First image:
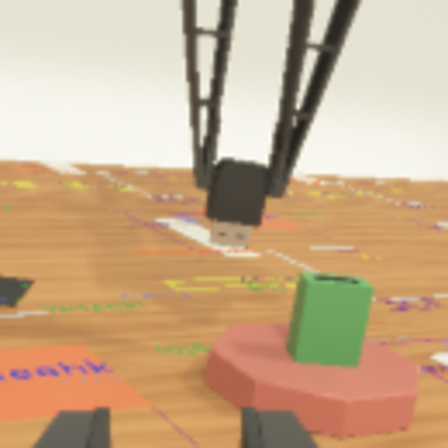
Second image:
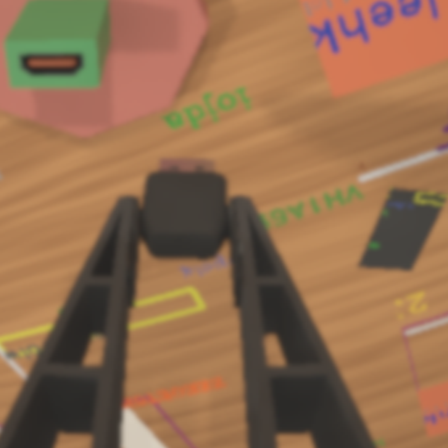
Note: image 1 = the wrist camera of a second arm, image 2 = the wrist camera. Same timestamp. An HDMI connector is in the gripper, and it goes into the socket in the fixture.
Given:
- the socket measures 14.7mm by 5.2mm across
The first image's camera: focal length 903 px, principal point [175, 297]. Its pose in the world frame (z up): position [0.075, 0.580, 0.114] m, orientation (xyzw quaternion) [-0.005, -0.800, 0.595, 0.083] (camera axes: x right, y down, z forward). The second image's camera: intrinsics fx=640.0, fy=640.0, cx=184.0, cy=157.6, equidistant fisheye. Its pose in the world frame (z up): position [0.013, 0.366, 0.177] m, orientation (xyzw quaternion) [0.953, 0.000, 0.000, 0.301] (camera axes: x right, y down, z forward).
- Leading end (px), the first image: [227, 245]
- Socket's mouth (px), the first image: [336, 279]
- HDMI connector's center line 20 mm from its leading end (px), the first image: [237, 190]
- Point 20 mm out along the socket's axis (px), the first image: [346, 220]
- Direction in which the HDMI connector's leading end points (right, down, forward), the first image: [-0.16, 0.95, 0.27]
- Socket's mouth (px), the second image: [51, 64]
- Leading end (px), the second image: [187, 164]
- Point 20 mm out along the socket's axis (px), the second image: [35, 107]
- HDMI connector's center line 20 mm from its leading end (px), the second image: [184, 215]
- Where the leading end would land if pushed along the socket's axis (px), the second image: [187, 161]
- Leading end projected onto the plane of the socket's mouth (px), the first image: [227, 249]
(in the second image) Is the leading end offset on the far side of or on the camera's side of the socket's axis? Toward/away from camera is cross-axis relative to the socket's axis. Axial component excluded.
Far side
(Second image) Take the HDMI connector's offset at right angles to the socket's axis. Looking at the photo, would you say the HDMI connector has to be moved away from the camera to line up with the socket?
No
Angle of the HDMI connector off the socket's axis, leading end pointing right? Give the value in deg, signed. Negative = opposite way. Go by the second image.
2
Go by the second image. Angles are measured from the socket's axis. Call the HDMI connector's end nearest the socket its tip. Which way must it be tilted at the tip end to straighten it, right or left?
left
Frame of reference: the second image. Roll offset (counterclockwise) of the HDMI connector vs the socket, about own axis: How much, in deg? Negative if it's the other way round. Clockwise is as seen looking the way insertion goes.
0
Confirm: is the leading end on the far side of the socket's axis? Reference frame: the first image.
Yes
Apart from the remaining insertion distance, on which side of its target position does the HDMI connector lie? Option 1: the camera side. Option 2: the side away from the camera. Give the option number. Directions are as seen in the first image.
2
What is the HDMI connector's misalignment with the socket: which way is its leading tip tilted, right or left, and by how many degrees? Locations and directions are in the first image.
Left, 2 degrees
